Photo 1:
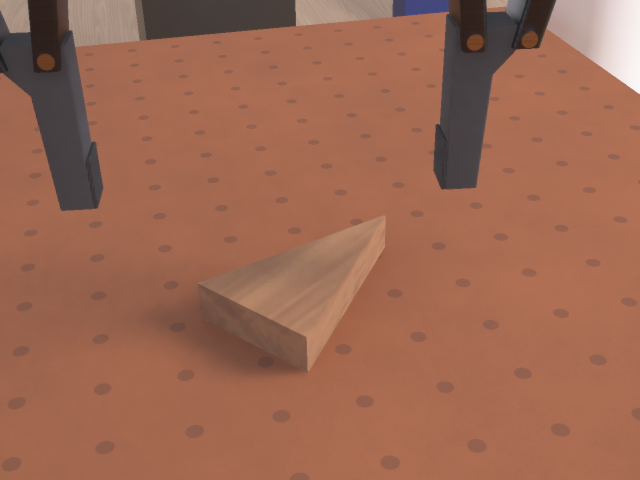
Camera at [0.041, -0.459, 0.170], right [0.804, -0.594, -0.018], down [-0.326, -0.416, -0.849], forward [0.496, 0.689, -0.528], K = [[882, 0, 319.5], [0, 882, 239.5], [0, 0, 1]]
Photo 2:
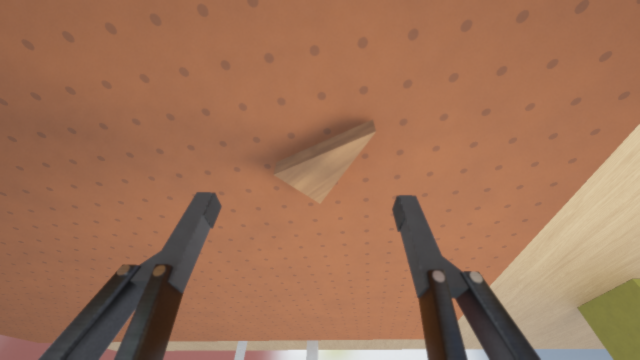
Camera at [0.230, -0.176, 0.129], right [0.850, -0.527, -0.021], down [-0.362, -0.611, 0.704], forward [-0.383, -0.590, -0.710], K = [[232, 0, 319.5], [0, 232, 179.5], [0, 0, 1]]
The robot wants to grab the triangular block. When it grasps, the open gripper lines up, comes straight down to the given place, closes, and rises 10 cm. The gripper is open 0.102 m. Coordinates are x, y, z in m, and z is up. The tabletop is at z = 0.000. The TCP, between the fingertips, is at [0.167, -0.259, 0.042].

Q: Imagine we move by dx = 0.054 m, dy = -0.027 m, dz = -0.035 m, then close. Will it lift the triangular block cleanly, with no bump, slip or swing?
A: No.
